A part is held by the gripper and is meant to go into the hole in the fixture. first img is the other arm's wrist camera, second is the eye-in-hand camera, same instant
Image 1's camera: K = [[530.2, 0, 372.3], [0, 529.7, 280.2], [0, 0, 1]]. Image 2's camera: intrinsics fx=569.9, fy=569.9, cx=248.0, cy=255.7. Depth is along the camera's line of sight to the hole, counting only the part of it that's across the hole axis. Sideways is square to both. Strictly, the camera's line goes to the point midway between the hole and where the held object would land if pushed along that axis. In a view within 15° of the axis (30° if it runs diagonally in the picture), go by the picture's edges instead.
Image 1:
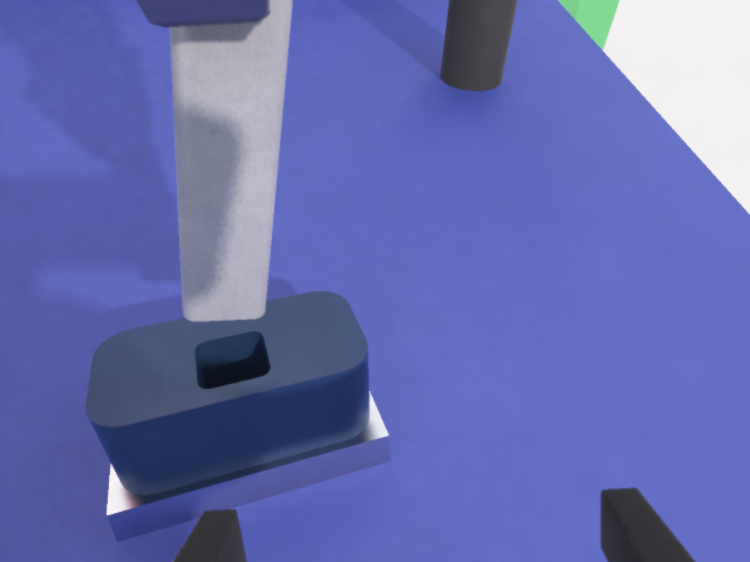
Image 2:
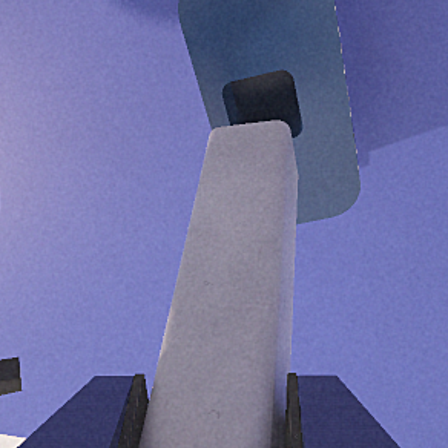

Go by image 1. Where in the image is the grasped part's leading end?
[223, 293]

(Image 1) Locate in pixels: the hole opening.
[232, 358]

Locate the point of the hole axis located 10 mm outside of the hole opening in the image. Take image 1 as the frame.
[226, 333]

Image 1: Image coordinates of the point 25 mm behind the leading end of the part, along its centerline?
[225, 215]

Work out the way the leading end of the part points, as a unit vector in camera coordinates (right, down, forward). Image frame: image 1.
[-0.19, 0.76, 0.62]

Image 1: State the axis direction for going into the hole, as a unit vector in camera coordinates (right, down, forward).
[0.01, 0.81, 0.58]

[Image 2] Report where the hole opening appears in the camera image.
[263, 110]

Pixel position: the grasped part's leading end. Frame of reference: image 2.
[254, 157]

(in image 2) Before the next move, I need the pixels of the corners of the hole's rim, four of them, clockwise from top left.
[219, 84], [291, 67], [304, 135], [237, 150]

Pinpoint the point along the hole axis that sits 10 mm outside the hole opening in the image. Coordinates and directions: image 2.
[263, 124]

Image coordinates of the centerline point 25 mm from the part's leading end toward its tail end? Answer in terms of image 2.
[246, 224]

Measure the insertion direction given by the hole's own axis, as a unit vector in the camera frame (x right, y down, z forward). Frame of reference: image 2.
[0.00, -0.58, 0.82]

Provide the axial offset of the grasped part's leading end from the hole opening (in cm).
2.6

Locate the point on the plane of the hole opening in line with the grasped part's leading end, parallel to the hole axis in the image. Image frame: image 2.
[254, 118]

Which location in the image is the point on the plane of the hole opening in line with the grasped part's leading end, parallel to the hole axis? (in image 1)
[239, 363]

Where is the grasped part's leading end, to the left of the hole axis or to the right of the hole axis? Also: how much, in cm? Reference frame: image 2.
0.3 cm left

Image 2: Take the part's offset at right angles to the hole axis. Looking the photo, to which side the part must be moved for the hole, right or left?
Right

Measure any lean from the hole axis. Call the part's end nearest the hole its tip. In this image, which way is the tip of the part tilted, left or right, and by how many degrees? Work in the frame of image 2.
Right, 5 degrees

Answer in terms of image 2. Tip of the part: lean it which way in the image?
Left

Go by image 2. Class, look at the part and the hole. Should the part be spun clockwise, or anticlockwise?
anticlockwise

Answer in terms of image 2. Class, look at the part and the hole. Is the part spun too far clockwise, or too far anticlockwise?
clockwise

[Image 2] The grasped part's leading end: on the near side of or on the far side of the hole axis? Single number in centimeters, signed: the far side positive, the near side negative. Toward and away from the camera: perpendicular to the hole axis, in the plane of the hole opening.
0.2

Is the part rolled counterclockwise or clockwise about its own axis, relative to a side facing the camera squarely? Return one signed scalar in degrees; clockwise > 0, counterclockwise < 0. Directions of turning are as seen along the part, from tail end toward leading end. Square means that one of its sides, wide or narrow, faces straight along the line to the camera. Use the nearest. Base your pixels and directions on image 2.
-17

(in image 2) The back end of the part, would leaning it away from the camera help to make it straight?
No

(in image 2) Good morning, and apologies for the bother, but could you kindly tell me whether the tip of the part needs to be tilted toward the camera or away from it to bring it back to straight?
Away
